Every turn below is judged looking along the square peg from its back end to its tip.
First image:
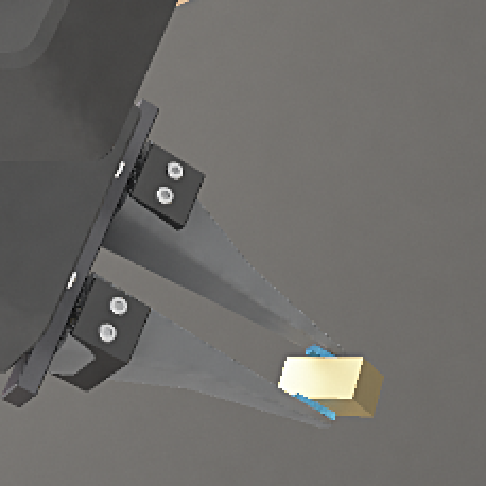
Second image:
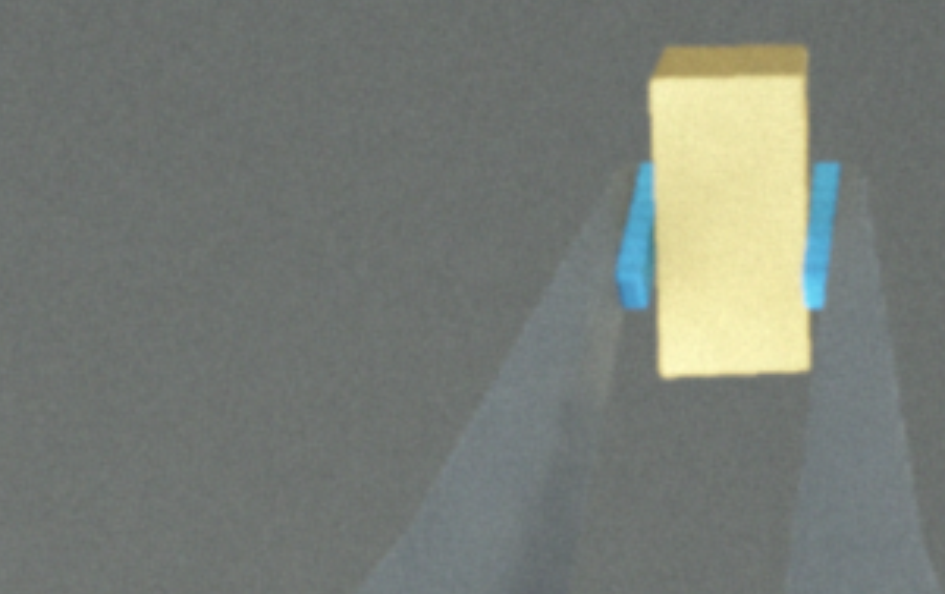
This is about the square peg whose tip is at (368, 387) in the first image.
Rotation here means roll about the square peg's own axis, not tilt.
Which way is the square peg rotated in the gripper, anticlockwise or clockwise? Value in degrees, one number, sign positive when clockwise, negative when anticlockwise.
6
